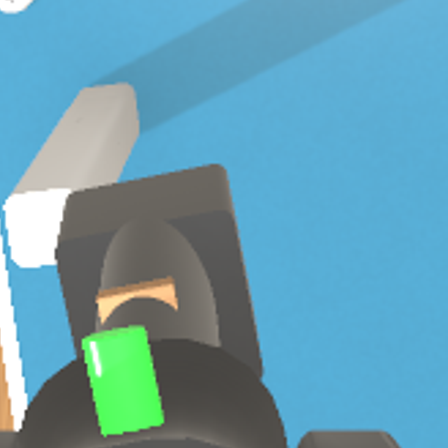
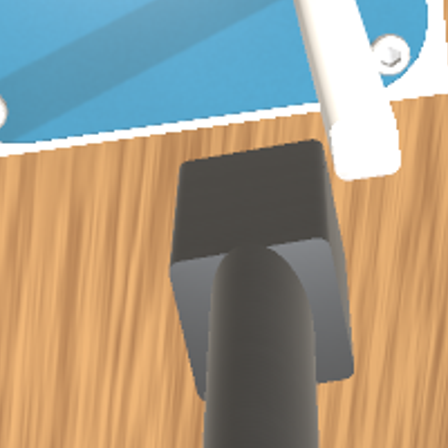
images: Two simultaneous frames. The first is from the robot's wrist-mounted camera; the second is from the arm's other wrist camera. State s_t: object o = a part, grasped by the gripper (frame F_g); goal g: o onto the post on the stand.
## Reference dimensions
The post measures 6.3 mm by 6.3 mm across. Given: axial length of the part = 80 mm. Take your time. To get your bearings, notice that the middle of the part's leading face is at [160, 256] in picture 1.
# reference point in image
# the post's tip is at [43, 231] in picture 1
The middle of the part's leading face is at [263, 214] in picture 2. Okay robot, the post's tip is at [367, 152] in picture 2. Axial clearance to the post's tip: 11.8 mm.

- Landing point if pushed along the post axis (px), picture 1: [169, 225]
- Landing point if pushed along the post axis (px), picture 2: [254, 160]
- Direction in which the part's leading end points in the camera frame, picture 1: [0.00, -0.27, 0.96]
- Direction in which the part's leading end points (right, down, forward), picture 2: [0.01, -0.38, 0.92]
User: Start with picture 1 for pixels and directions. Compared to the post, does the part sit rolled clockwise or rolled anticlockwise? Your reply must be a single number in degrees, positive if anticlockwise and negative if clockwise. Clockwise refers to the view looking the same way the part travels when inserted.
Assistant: 4
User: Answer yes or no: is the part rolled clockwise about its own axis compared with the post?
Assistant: No
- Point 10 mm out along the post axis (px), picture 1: [28, 257]
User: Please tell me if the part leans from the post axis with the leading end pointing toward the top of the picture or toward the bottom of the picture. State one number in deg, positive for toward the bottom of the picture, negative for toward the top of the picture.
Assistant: 1
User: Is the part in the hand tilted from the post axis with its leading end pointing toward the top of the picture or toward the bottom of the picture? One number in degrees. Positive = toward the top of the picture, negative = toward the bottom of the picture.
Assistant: -1
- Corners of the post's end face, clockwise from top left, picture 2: [345, 137], [385, 131], [389, 168], [349, 173]
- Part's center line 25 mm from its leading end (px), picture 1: [159, 331]
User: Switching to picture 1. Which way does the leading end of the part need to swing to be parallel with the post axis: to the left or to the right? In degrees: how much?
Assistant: 4° right
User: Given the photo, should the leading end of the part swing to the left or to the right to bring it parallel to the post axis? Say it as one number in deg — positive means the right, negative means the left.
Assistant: 4
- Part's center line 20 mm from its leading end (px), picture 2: [262, 324]
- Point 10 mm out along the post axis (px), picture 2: [380, 197]
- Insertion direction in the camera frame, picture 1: [0.07, -0.28, 0.96]
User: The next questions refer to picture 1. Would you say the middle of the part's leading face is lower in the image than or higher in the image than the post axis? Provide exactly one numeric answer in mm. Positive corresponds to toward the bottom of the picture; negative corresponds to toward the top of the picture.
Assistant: -0.6
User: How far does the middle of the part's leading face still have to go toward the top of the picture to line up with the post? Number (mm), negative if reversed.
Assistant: -0.6
